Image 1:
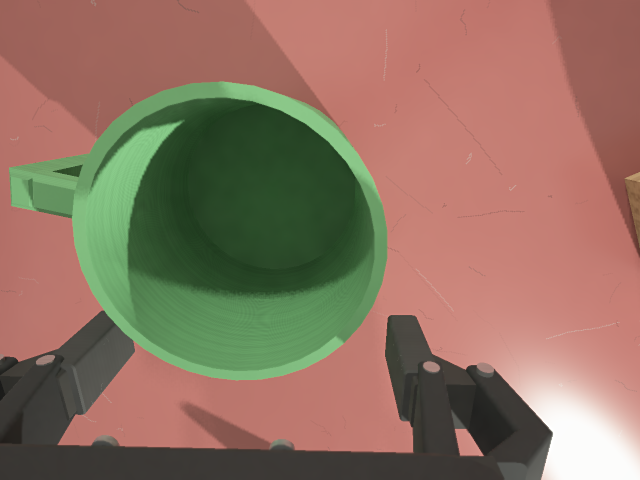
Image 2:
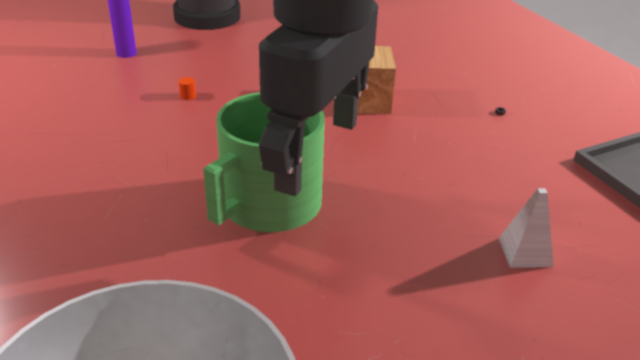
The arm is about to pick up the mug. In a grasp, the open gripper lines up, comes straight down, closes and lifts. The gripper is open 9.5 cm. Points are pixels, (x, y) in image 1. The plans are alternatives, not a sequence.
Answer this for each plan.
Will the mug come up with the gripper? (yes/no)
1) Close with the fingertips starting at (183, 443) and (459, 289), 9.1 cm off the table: no
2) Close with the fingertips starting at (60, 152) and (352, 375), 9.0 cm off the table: no
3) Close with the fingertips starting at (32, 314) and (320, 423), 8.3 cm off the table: no
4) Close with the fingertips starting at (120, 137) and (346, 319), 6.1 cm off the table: yes
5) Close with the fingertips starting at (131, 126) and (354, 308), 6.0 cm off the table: yes
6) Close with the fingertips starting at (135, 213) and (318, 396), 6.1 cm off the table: no
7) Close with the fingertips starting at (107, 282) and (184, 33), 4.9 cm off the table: yes
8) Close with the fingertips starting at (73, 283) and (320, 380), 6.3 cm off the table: no
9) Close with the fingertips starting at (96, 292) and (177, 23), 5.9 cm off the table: yes
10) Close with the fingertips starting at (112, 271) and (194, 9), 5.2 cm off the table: yes
